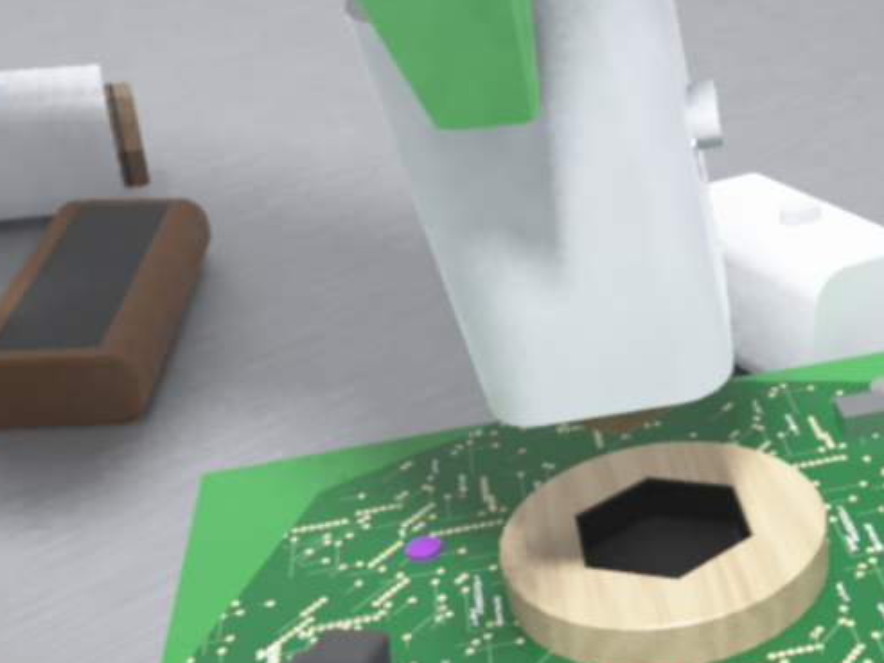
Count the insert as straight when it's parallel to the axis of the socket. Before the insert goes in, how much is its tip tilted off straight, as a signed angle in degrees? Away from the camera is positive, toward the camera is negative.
+10°

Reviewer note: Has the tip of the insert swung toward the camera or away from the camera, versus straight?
The tip has swung 10° away from the camera.

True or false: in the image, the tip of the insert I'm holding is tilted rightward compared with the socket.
True

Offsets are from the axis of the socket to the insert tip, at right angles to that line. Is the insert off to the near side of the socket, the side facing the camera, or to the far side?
near

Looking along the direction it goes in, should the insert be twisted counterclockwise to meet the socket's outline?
Yes.

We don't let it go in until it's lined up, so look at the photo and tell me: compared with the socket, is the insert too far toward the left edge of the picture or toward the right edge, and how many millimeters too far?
Toward the left edge, 2.7 mm
